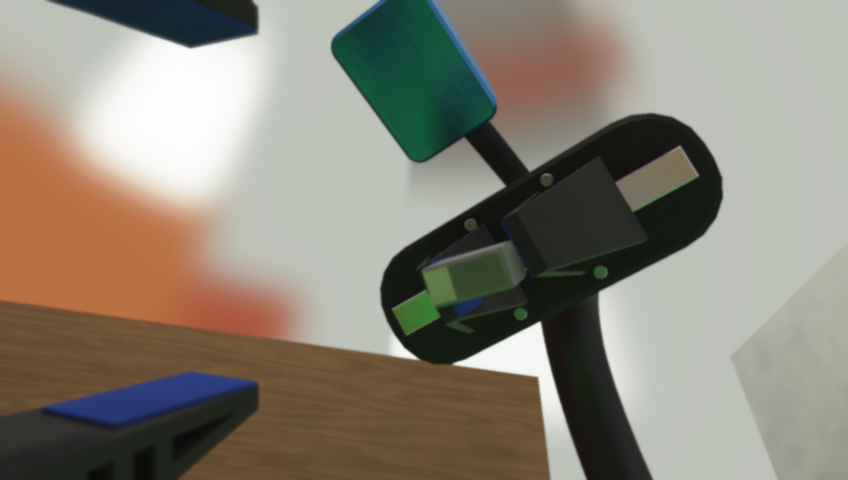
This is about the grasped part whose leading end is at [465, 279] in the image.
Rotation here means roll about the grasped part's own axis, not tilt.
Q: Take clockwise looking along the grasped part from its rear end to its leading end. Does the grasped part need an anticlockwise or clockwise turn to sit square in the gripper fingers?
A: clockwise

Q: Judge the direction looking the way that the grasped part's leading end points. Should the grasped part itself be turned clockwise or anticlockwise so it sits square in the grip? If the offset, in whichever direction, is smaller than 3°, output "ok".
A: clockwise

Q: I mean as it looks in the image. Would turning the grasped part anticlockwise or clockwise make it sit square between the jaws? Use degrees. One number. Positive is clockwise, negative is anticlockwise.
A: -13

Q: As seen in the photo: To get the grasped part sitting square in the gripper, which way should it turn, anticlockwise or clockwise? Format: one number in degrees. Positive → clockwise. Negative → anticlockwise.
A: -13
